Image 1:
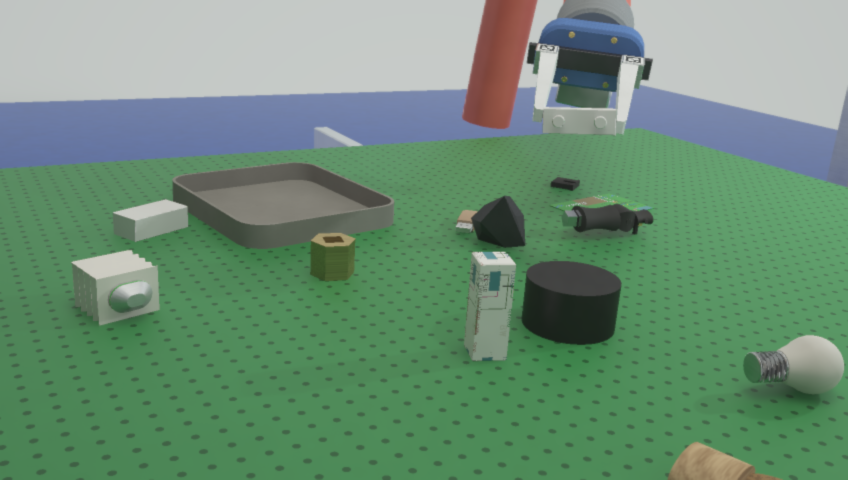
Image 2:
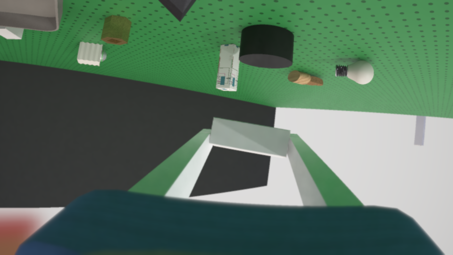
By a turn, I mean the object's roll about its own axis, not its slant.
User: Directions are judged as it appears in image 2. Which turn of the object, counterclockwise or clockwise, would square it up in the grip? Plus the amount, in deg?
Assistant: 7.0° counterclockwise

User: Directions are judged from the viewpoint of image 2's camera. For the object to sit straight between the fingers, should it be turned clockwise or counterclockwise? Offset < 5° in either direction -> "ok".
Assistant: counterclockwise

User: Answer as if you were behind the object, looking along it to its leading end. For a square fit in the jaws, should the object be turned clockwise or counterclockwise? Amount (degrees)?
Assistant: 7.0° counterclockwise

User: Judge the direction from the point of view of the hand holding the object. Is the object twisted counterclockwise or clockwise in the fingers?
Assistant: clockwise
